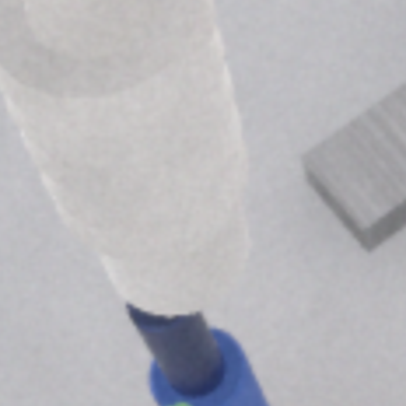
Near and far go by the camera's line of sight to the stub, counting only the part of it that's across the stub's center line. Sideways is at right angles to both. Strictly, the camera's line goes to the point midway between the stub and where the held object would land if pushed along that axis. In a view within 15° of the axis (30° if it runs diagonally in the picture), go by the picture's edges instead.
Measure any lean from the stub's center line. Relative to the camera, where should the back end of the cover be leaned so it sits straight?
Away from the camera

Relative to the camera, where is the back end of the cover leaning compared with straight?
Toward the camera

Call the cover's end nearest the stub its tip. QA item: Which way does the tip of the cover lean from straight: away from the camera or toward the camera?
The tip leans 2° away from the camera.

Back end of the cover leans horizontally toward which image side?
Right

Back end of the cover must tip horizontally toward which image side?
Left

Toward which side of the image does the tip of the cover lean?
Left

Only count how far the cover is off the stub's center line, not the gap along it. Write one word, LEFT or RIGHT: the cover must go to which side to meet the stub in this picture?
LEFT
